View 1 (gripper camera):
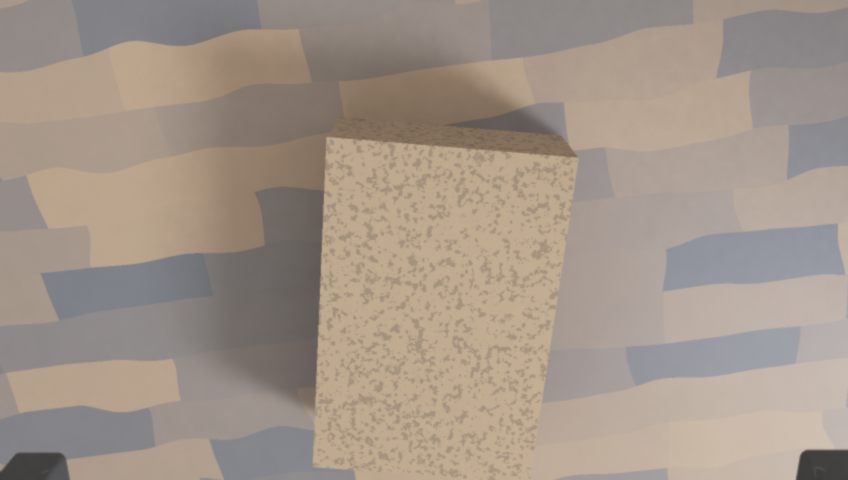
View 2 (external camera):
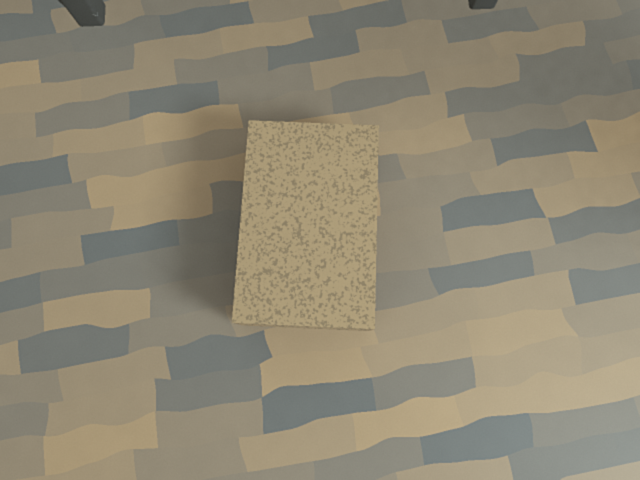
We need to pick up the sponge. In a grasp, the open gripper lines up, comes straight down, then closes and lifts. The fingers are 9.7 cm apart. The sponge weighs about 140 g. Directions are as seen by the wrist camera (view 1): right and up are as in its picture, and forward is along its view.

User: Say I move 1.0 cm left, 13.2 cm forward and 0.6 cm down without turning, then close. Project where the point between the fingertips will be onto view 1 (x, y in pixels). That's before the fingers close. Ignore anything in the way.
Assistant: (395, 362)

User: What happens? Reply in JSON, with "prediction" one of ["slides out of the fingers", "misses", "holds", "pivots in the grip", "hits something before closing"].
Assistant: {"prediction": "holds"}

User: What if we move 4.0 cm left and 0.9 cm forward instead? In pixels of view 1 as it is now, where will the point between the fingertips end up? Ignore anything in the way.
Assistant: (154, 452)

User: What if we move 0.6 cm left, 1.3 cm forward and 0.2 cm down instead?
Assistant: (389, 459)

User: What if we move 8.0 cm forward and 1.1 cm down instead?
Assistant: (428, 418)
